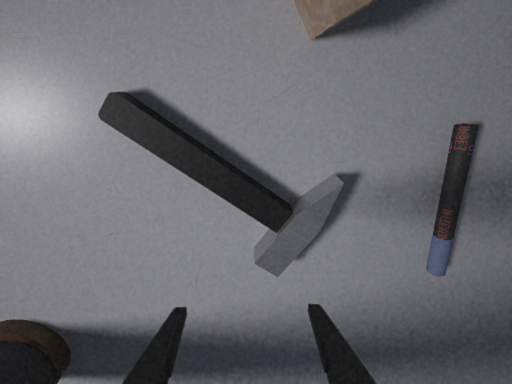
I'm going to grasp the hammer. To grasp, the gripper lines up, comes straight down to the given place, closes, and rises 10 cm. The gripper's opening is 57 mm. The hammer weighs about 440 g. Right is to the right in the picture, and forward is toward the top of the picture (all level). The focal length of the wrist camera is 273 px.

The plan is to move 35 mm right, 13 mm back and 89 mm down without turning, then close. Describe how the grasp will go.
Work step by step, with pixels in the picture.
Open fingertips: (255, 236) and (327, 235)
Their height above the table: 33 mm
Way in: clear.
Between the pads: nothing. They close 7 mm short of it.
Answer: The fingers miss it, and close on air.

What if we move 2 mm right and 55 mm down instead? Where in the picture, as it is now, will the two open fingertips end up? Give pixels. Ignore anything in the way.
(206, 246) and (292, 244)

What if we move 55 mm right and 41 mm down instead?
(290, 256) and (381, 255)

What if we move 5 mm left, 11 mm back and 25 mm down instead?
(189, 291) and (289, 289)

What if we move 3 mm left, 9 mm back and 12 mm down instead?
(187, 305) and (296, 303)
